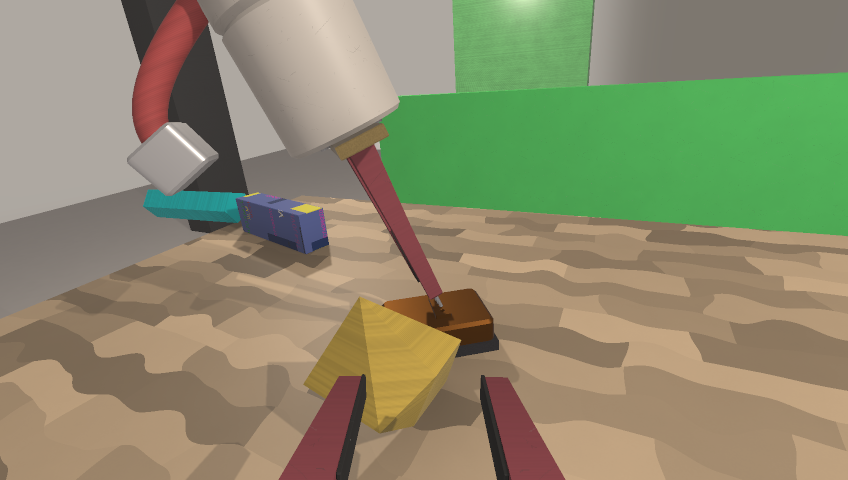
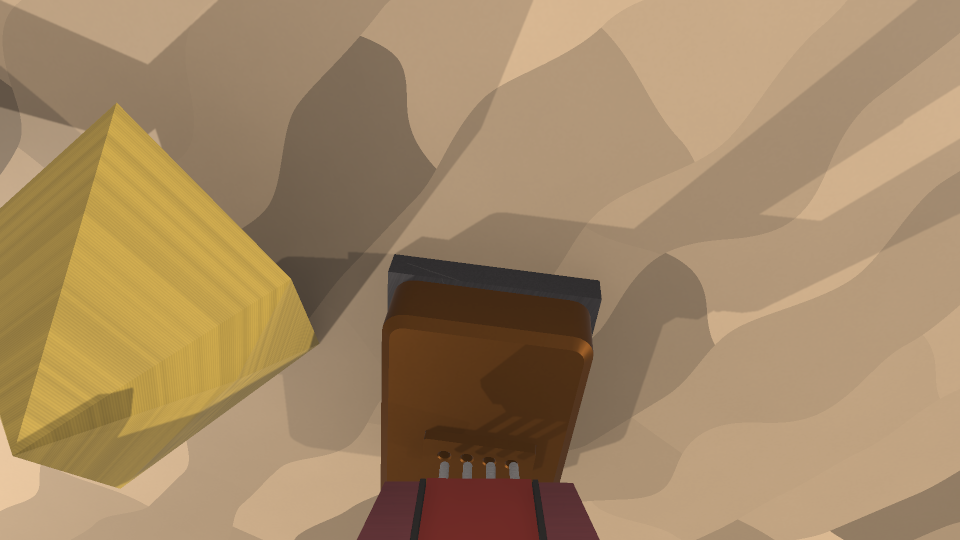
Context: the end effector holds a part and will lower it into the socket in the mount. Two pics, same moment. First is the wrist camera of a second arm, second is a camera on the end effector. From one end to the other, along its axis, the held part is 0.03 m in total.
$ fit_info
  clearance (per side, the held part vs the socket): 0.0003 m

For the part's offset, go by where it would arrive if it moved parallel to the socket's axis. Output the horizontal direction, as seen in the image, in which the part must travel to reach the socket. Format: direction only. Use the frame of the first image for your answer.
right
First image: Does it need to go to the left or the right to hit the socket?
right
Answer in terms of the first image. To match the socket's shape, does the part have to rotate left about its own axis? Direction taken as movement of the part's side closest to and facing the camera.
yes
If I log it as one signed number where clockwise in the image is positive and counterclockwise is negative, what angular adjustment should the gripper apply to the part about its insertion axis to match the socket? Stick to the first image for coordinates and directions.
6°
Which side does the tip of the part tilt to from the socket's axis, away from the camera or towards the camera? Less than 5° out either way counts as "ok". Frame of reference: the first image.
ok
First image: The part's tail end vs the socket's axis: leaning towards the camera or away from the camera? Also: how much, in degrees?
towards, 1°
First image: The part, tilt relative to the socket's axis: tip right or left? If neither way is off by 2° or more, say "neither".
right
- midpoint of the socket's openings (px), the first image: (439, 304)
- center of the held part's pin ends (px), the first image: (437, 301)
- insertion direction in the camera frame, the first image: [0.07, 0.92, 0.38]
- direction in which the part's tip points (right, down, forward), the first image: [0.42, 0.83, 0.36]
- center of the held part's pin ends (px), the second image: (479, 465)
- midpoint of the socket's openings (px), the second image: (477, 460)
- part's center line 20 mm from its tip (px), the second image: (478, 522)
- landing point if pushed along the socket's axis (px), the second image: (480, 457)
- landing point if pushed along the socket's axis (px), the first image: (437, 304)
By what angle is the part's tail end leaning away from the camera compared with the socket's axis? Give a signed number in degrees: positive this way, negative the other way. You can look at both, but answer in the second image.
-21
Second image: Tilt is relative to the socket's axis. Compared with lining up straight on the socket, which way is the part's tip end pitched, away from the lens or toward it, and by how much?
Away from the lens, 21°
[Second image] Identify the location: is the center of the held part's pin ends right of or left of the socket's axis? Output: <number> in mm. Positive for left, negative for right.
0
